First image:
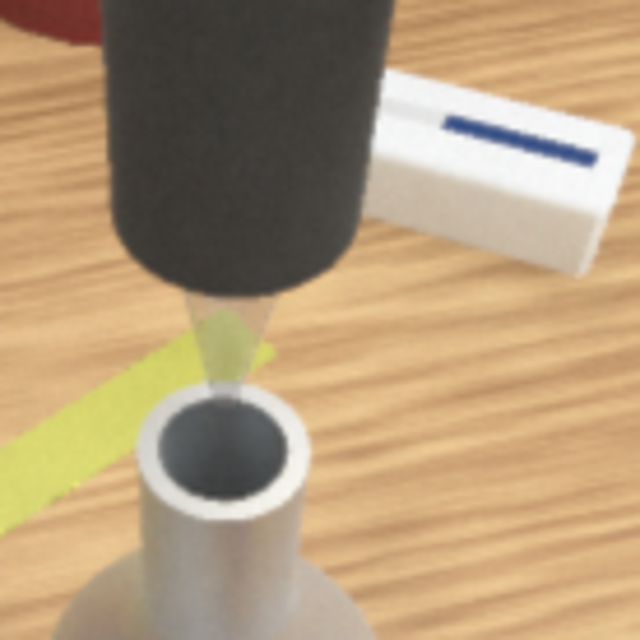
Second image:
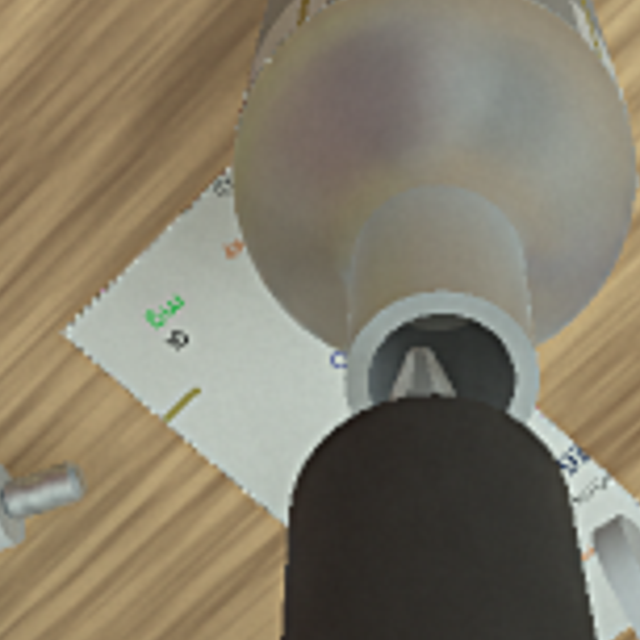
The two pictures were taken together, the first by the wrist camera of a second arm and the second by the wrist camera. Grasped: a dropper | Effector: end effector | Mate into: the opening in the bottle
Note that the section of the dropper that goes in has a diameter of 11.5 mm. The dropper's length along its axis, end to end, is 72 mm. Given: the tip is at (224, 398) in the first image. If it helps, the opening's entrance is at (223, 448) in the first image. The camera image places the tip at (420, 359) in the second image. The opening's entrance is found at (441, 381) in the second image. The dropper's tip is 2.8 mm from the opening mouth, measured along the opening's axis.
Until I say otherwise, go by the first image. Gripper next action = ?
Shift the dropper 3.7 mm toward the camera. Then guide it straight in.
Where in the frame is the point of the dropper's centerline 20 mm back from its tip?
(232, 252)
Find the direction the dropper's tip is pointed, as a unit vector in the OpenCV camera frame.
[0.05, 0.57, 0.82]
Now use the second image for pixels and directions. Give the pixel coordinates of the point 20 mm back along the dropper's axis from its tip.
(427, 481)
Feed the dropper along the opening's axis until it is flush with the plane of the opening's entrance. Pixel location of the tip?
(420, 345)
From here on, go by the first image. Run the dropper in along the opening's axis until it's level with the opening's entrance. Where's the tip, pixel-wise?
(223, 416)
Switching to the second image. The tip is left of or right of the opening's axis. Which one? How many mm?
1.7 mm left
